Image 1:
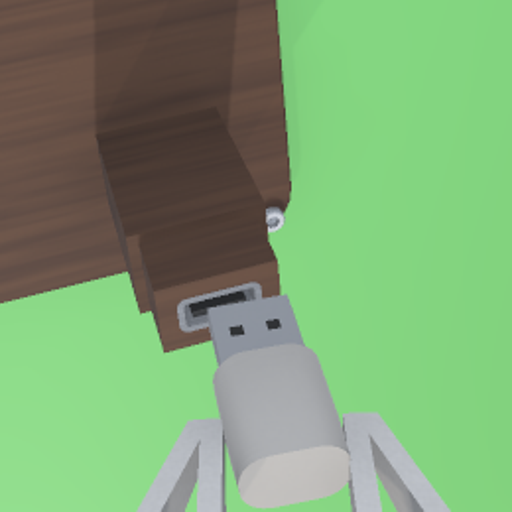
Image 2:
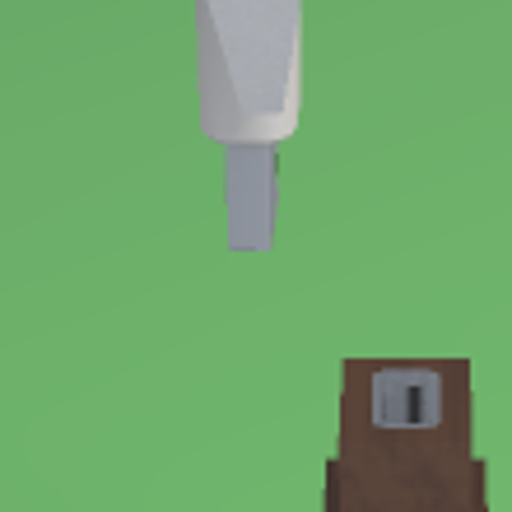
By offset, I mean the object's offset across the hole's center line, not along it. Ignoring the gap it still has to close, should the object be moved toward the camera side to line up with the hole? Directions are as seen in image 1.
No

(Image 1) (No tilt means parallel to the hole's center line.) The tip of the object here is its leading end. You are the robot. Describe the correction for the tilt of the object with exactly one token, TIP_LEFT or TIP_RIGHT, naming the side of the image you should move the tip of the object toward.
TIP_LEFT
